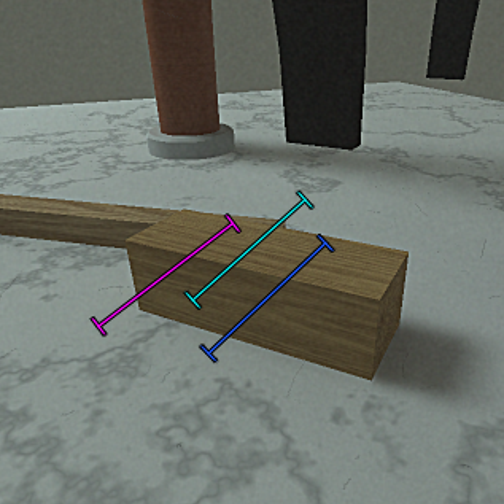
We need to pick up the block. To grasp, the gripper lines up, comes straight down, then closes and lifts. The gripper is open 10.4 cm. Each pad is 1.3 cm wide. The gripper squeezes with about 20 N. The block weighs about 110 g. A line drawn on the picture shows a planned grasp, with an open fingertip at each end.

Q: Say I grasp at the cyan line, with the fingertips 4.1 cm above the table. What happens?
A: The fingers miss it, and close on air.
